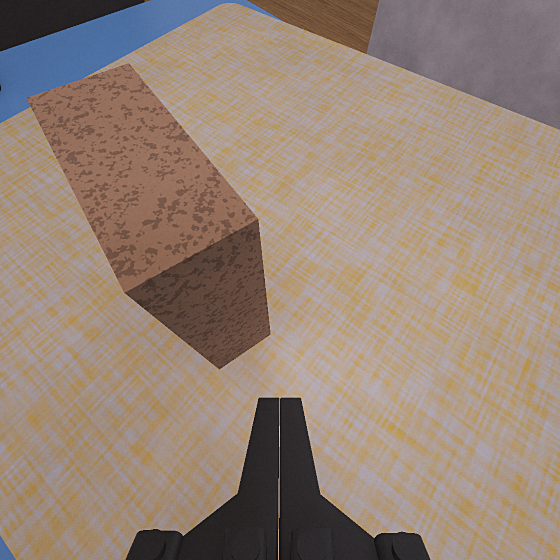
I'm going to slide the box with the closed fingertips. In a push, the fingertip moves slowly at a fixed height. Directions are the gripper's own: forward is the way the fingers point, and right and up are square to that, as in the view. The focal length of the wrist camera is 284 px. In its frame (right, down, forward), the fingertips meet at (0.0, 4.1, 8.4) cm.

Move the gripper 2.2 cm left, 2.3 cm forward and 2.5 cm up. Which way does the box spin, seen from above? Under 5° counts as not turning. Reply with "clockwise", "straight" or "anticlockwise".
straight

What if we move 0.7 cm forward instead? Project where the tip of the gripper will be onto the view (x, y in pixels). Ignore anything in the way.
(279, 401)

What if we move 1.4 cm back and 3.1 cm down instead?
(278, 547)

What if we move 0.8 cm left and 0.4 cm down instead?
(253, 428)

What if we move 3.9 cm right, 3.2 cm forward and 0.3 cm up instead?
(376, 352)

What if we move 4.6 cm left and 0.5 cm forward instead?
(132, 404)

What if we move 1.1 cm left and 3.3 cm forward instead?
(254, 357)
